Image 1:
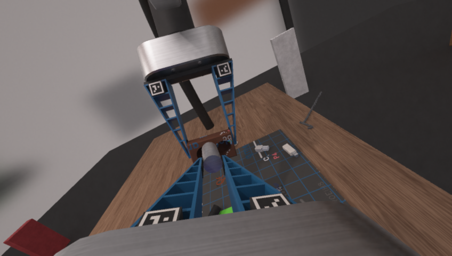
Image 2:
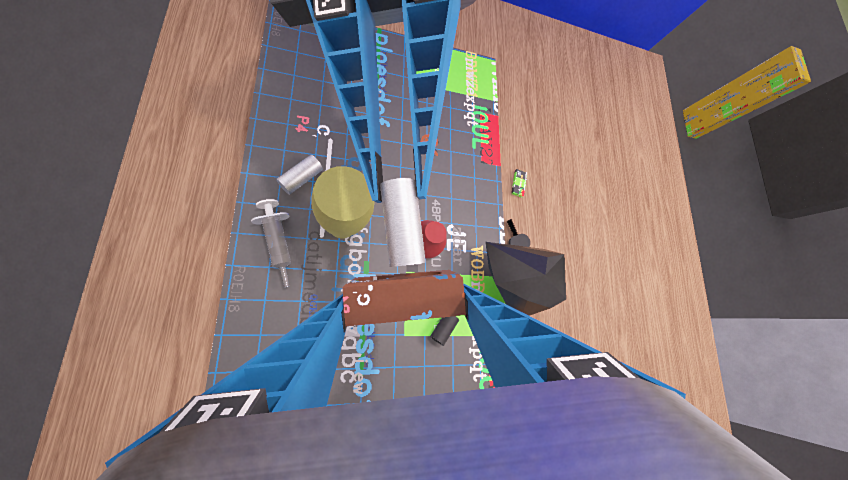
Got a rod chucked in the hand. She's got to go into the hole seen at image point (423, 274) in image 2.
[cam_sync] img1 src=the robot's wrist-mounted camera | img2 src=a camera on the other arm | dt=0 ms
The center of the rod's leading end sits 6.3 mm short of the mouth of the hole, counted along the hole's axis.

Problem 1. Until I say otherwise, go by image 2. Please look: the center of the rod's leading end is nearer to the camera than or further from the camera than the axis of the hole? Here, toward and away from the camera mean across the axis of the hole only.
Nearer
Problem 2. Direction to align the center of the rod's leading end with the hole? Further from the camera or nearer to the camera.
Further
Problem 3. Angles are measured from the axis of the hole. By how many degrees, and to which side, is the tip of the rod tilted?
2° to the right
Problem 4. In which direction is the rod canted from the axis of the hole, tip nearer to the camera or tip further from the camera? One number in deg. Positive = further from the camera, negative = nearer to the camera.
-2
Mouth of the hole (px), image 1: (204, 154)
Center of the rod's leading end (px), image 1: (209, 149)
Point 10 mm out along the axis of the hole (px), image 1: (204, 156)
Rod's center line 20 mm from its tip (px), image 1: (210, 155)
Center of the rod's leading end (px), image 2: (407, 264)
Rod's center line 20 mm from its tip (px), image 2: (403, 227)
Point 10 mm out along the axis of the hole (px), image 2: (421, 256)
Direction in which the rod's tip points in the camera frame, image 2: [0.12, 0.99, -0.03]
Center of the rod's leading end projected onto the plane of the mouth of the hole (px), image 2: (408, 276)
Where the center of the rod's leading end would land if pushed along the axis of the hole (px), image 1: (209, 147)
